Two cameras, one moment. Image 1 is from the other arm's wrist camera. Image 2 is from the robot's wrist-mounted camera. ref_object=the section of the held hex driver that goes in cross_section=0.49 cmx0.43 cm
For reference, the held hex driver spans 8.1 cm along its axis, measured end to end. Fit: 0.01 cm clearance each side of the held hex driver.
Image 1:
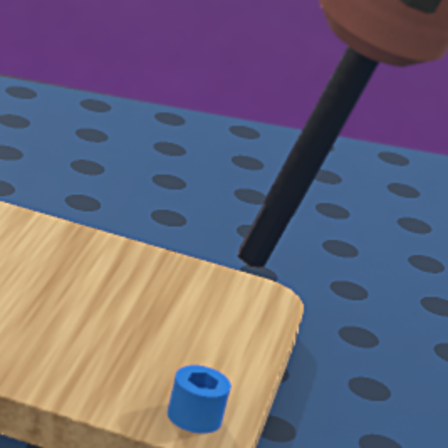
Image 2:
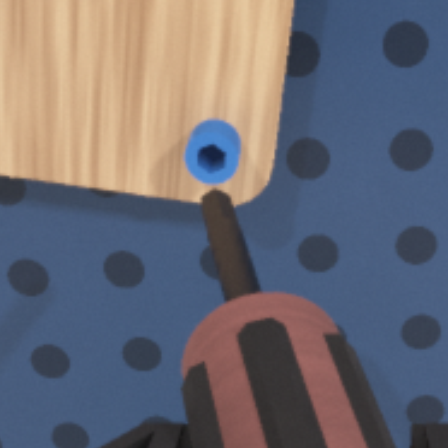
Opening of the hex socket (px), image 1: [203, 380]
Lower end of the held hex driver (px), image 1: [250, 259]
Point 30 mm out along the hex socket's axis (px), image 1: [244, 211]
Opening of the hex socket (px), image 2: [211, 158]
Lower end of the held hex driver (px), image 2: [215, 202]
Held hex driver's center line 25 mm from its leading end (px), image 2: [240, 288]
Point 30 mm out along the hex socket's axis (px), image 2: [191, 231]
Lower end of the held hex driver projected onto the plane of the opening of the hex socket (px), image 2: [227, 152]
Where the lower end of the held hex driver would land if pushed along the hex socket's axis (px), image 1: [220, 380]
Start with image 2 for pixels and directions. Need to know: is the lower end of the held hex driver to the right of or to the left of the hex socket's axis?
Right
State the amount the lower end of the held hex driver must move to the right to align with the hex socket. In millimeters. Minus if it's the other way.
-2.2
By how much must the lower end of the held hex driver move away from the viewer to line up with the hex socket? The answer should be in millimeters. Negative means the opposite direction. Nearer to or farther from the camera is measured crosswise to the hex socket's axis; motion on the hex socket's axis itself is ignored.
+1.8
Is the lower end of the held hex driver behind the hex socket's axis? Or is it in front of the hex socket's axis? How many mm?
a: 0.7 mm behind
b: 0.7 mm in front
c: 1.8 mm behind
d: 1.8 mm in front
d
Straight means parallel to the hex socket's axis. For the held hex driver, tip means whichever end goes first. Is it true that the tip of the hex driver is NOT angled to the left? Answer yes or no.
no
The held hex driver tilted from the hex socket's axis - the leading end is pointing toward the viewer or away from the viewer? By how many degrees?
1° toward
